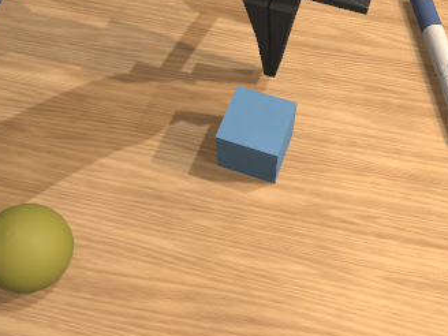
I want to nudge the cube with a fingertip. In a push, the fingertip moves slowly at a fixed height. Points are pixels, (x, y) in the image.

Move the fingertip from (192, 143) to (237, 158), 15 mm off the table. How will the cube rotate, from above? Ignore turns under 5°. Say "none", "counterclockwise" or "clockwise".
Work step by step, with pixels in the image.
In the image, it goes mostly right.
The center of mass is at (256, 135).
The push's line passes below the center of mass.
Pushing right, below the center of mass, turns it counterclockwise.
Answer: counterclockwise
